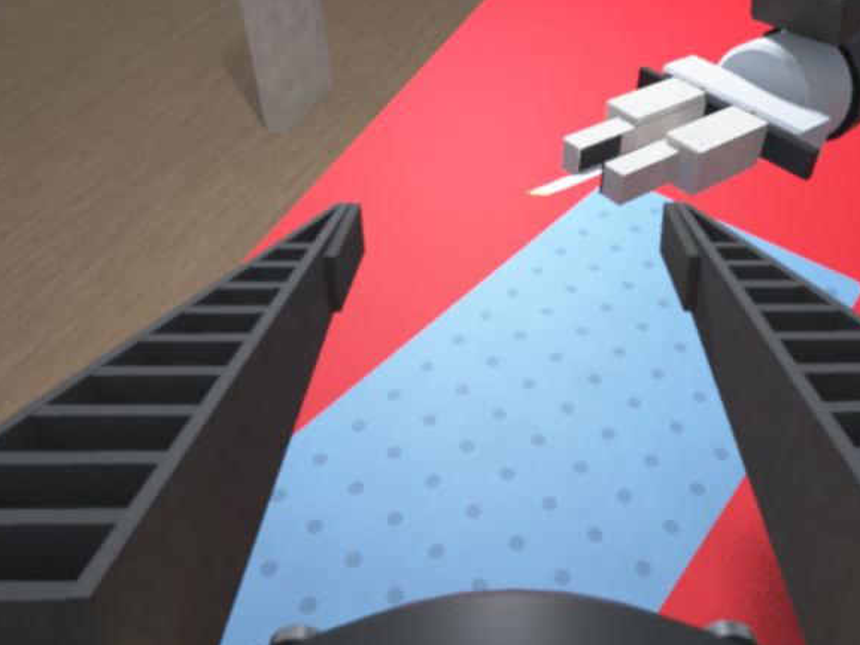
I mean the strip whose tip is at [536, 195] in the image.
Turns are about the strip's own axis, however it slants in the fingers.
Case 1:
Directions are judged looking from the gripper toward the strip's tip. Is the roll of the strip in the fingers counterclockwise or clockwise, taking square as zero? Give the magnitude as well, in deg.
26.1° clockwise

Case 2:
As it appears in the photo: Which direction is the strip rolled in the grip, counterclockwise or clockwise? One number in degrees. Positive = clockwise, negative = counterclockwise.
-26.1
